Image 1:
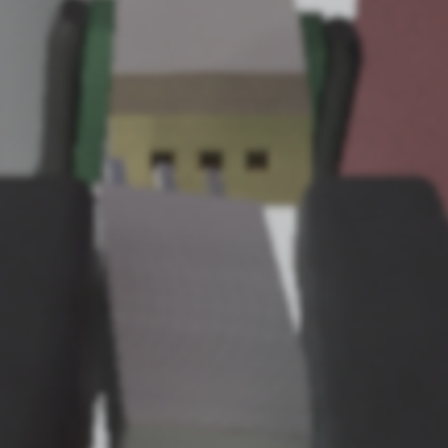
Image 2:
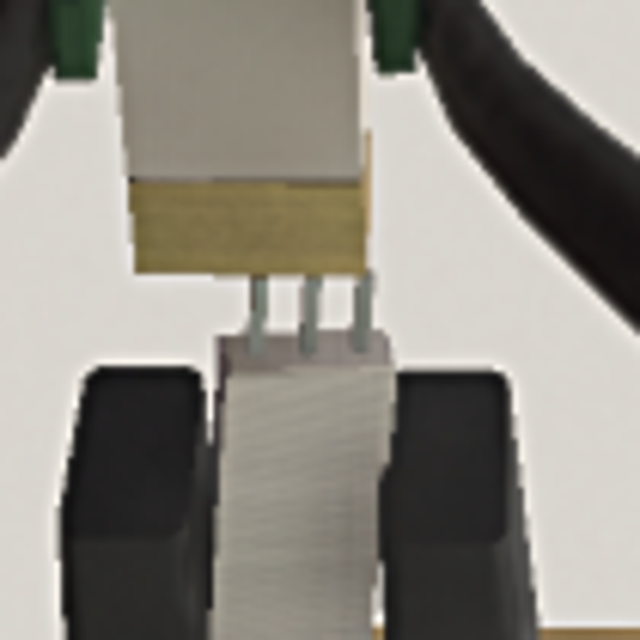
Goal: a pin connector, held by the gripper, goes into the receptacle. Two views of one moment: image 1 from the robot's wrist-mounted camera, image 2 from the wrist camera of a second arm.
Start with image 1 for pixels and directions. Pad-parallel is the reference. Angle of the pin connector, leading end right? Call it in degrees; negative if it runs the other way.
-6
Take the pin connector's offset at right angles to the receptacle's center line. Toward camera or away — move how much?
1.7 mm away from the camera.
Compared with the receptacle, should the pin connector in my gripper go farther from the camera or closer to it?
It should go farther from the camera.
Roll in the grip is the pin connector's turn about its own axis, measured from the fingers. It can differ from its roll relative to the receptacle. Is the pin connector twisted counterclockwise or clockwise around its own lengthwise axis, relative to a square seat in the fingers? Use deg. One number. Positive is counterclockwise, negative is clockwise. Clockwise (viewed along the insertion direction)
-12
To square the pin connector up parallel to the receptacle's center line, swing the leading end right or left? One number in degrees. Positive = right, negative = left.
6
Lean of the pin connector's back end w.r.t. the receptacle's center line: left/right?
Right
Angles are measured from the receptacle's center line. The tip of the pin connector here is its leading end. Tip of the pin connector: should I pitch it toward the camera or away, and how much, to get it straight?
Away, 3°
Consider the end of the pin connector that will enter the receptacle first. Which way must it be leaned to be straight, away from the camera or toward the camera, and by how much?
Away from the camera, 3°
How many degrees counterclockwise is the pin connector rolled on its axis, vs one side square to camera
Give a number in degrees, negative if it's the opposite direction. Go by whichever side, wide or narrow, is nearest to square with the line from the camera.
-21
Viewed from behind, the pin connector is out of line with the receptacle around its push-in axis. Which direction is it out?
Clockwise
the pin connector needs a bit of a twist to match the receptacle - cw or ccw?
ccw
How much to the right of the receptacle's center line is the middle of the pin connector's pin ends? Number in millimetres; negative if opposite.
-3.4
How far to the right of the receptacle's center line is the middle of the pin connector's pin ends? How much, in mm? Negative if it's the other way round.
-3.4
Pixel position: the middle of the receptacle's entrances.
[210, 161]
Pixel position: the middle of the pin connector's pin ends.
[163, 170]
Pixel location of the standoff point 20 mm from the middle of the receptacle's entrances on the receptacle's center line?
[216, 307]
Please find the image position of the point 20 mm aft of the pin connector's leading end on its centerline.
[194, 333]
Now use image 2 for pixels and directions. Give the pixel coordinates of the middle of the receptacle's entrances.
[255, 237]
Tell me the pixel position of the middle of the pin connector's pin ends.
[313, 273]
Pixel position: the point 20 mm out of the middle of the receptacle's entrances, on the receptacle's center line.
[271, 466]
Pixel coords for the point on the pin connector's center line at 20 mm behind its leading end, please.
[295, 504]
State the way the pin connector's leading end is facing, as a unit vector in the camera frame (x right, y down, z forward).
[0.05, -0.87, -0.49]
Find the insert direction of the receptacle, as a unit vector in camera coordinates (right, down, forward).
[-0.05, -0.86, -0.51]
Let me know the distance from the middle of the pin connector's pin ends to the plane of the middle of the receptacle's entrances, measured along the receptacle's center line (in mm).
4.4
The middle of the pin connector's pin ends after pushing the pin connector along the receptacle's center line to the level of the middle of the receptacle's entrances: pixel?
[310, 221]
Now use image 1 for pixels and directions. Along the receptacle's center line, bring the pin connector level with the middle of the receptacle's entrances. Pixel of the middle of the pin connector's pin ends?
[163, 141]
